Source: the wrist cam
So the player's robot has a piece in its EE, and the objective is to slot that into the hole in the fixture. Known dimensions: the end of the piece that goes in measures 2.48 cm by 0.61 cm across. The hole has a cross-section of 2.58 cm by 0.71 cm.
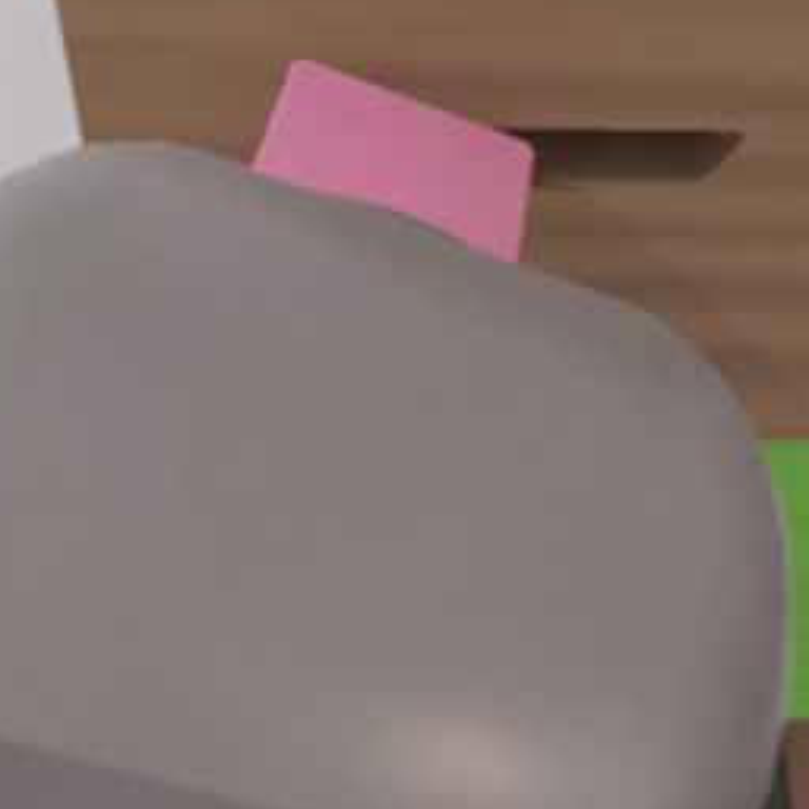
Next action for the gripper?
Swing the piece's back end 2° right and 6° towards the camera, pivoting on its tip. Roll it 22° counterclockwise, as seen from its back end. Shift the piece 20.9 mm right and 2.2 mm away from the camera. Then push it straight in.
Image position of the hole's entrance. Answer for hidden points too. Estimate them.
(615, 159)
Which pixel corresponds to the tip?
(408, 124)
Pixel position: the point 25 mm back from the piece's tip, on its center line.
(366, 285)
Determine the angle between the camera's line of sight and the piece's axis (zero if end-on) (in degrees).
35
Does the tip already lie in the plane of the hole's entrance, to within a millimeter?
Yes
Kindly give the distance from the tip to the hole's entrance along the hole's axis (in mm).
0.6
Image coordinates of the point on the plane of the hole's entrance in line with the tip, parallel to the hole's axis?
(409, 121)
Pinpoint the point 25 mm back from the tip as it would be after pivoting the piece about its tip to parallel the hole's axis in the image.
(379, 263)
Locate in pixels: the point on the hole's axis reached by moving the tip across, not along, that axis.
(615, 162)
